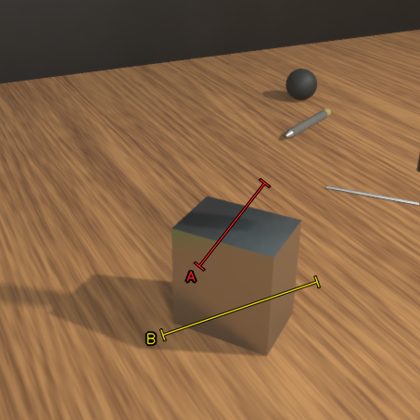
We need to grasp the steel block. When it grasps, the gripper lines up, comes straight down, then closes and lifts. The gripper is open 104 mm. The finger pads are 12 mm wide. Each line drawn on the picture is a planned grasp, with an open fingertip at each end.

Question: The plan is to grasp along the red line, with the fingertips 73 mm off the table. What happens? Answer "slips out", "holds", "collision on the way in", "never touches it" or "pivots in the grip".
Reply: never touches it
